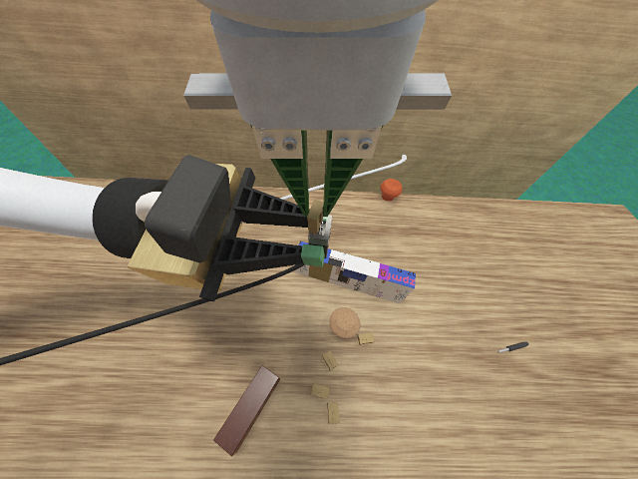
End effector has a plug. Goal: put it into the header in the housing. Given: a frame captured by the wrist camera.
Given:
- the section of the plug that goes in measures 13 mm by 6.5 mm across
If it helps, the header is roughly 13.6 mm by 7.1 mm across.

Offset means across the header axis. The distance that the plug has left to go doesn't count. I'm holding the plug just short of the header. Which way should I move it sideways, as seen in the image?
Right.

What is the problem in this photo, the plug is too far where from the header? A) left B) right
A

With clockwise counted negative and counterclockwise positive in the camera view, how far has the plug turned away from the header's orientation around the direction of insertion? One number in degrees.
-9°

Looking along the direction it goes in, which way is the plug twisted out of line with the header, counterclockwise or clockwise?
It's twisted 9° clockwise out of line.

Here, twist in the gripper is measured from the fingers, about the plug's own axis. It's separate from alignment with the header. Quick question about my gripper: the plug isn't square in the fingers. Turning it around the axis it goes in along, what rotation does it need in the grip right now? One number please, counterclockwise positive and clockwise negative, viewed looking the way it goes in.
18°
